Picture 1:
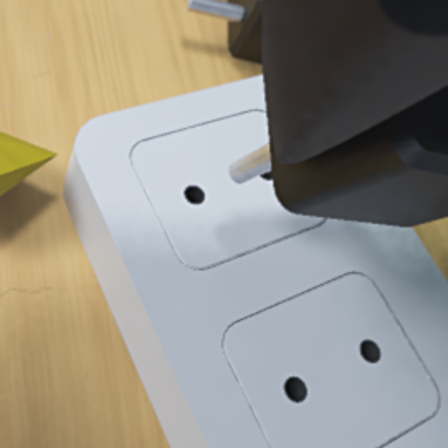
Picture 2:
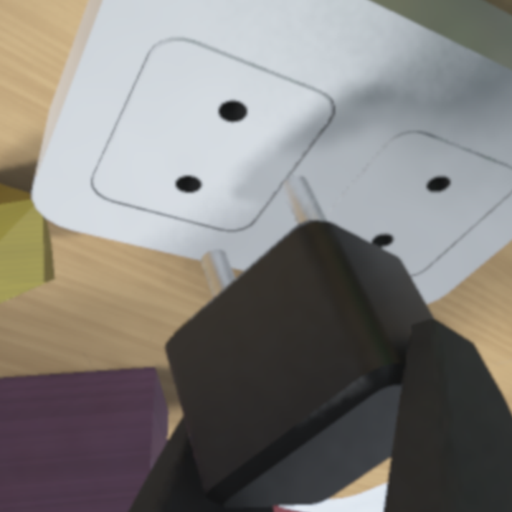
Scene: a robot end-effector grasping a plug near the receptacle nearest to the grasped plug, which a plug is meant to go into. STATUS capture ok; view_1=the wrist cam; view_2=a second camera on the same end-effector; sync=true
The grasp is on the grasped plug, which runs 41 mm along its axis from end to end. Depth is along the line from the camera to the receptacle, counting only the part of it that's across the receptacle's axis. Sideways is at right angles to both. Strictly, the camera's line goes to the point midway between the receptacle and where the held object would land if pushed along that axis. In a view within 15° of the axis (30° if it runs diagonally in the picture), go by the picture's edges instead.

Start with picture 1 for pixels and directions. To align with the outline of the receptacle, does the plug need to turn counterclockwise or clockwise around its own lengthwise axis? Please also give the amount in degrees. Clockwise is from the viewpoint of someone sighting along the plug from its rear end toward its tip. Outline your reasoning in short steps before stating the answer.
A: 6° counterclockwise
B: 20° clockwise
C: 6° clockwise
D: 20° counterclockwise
Across its tip, its midline runs from [276, 169] to [278, 190]
Matched to the receptacle, that would run from [273, 169] to [281, 189]
So it's rolled about 20° clockwise
So: D
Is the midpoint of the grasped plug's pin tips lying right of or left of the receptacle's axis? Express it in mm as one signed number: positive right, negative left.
6.6
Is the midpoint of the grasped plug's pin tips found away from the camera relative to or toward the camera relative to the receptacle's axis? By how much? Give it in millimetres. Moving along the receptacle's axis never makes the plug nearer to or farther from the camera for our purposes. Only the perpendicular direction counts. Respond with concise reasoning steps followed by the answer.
Picture 1: tip at [277, 179], receptacle at [231, 182]
Picture 2: tip at [251, 220], receptacle at [209, 149]
Let g be the gap along the axis, d the offset away from picture 1's camera, and s the offset to the right in picture 1
s ≈ 6.6 mm
In picture 1 it looks 5.8 mm out along the axis: 0.6 g + 0.8 d - 0.03 s = 5.8
In picture 2 it looks 11.3 mm out along the axis: 0.7 g - 0.71 d - 0.03 s = 11.3
Solving: g = 13.6 mm, d = -2.7 mm
So: toward, 2.7 mm
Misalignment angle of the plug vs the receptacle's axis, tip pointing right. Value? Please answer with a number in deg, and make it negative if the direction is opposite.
-15
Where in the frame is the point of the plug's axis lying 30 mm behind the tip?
[407, 119]
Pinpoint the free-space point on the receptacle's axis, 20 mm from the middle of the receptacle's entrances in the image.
[271, 132]
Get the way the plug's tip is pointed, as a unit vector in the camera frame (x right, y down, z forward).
[-0.43, 0.26, 0.86]
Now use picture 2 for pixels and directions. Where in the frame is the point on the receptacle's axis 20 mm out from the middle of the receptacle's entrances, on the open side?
[209, 242]
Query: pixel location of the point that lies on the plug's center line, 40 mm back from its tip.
[346, 445]
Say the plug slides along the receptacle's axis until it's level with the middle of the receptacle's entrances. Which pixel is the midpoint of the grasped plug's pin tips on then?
[248, 160]
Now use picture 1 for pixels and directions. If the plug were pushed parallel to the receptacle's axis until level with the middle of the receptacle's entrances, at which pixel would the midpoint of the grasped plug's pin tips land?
[249, 210]
